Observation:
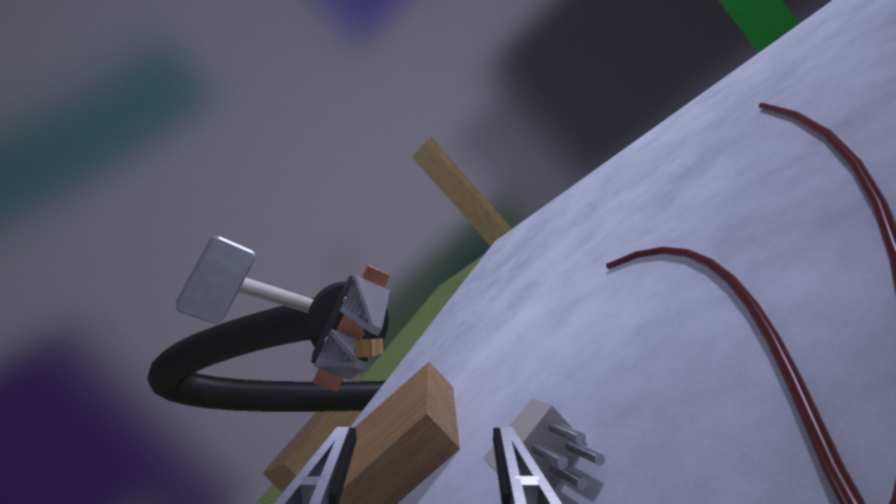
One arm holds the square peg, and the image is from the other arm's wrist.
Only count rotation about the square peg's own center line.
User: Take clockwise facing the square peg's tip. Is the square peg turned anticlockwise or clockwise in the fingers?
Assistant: Anticlockwise
